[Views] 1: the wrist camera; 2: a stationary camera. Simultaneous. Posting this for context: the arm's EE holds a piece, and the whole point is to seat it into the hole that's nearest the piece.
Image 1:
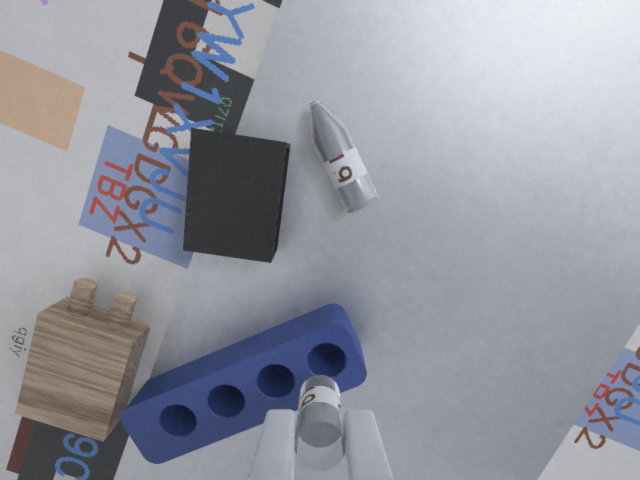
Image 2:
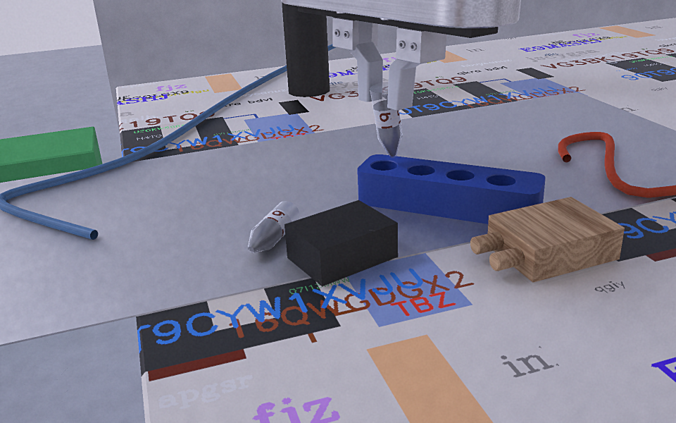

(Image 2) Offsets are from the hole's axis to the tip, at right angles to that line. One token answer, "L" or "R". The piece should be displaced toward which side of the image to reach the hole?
L
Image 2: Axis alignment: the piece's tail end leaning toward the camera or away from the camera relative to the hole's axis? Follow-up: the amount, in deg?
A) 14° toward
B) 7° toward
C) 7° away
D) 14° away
B
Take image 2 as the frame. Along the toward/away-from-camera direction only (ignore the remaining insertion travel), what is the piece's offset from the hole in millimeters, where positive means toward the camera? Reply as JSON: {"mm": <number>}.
{"mm": -1.6}
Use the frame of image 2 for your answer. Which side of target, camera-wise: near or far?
Far.
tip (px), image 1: (319, 379)
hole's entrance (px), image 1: (326, 361)
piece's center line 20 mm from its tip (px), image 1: (319, 403)
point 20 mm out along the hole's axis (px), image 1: (327, 391)
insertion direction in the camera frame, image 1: [0.00, -0.22, 0.98]
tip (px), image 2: (393, 156)
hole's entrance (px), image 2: (384, 165)
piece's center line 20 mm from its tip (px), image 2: (388, 126)
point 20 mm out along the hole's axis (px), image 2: (383, 133)
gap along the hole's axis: 4.9 mm
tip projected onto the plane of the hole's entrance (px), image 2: (393, 163)
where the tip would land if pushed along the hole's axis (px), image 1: (319, 372)
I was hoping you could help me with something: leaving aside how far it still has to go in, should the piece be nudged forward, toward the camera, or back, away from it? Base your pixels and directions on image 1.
forward
